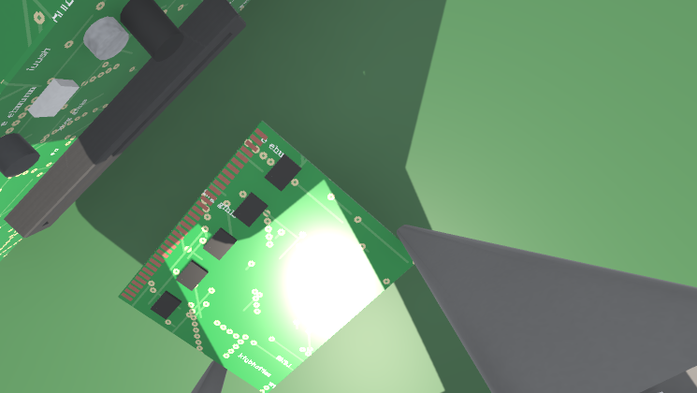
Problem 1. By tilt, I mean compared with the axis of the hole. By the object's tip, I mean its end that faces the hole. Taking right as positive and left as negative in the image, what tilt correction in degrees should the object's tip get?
10°

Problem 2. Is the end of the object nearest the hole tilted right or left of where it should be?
left

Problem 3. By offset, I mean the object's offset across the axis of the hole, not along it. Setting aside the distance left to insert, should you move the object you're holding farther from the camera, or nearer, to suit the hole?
Nearer

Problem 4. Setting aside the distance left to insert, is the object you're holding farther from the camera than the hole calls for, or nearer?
Farther

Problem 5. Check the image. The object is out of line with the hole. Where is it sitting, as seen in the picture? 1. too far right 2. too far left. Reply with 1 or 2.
2
